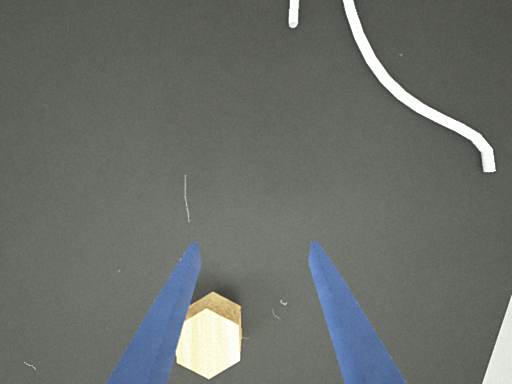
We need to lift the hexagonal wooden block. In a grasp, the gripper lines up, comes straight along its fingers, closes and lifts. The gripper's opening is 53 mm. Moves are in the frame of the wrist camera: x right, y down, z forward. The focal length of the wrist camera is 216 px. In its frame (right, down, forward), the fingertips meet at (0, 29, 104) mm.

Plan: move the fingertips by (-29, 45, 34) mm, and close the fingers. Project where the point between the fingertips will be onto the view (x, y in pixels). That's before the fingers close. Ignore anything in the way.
(210, 307)

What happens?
It's held firmly, and lifts cleanly.
